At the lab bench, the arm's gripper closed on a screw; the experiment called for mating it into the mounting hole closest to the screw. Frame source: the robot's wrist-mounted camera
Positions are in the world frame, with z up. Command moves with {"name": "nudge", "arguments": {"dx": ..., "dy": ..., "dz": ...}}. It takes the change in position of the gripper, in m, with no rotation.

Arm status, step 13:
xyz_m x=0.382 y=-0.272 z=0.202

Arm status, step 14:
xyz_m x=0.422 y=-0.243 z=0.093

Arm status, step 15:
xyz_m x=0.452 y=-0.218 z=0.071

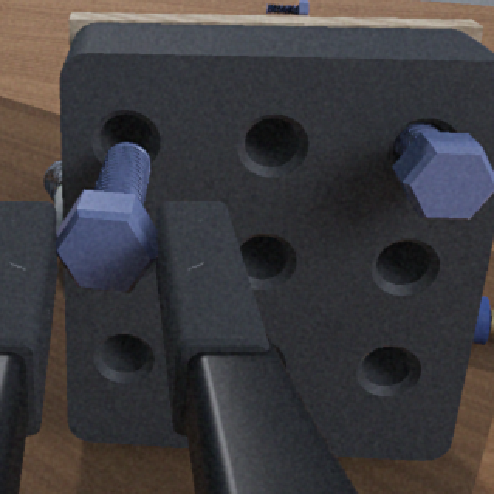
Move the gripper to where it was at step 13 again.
{"name": "nudge", "arguments": {"dx": -0.070, "dy": -0.054, "dz": 0.131}}

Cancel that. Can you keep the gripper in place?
{"name": "nudge", "arguments": {"dx": 0.000, "dy": 0.000, "dz": 0.000}}
